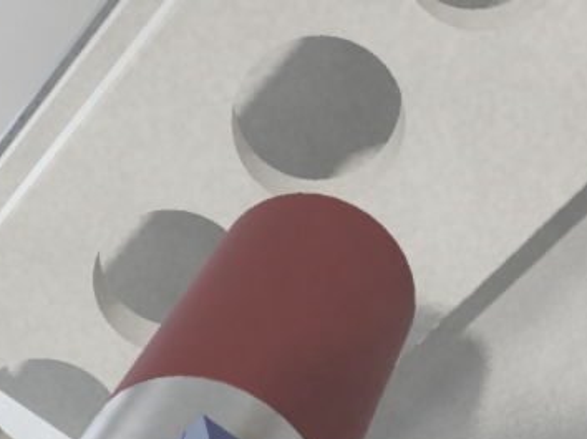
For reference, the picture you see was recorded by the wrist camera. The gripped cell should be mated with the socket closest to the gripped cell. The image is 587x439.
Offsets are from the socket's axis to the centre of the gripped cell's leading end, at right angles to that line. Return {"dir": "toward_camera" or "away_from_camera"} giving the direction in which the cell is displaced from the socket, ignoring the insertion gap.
{"dir": "toward_camera"}

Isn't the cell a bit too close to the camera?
Yes

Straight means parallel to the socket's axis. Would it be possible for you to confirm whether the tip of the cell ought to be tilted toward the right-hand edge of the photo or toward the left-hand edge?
It ought to be tilted toward the left-hand edge.

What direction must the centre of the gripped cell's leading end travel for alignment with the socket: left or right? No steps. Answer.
right

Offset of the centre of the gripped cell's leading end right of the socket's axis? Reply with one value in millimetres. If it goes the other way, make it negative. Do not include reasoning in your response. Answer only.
-1
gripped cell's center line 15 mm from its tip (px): (252,400)
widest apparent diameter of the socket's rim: 174 px
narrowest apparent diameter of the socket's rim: 169 px
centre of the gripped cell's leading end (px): (314,289)
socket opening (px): (318,124)
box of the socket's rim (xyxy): [231, 35, 404, 206]
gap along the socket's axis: 32 mm
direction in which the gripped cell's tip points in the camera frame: [0.28, -0.61, 0.74]
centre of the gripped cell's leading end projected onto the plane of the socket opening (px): (311,117)
